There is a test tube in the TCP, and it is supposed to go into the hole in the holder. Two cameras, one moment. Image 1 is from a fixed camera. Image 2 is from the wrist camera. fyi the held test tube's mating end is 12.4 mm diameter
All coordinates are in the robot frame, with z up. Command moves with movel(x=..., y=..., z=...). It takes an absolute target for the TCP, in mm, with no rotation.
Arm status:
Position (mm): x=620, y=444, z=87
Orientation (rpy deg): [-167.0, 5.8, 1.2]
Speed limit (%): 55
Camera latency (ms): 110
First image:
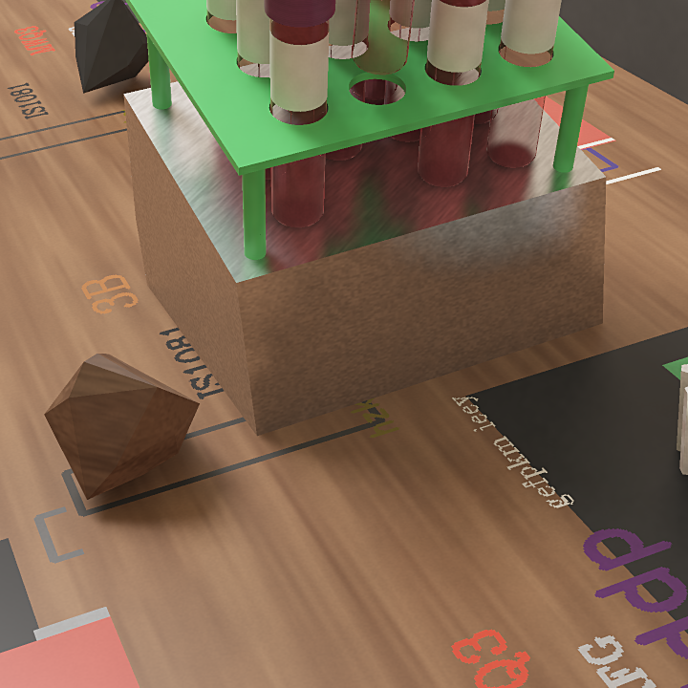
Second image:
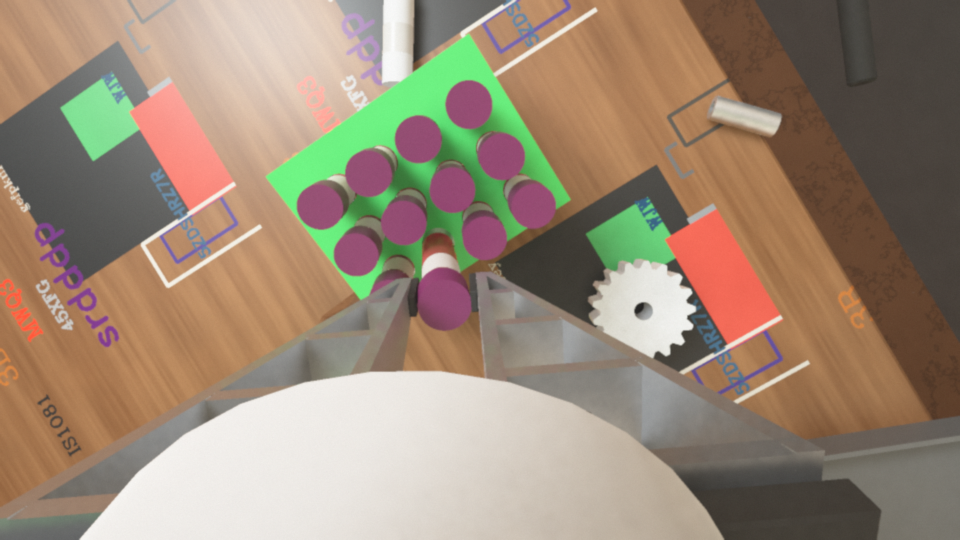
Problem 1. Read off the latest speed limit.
55%
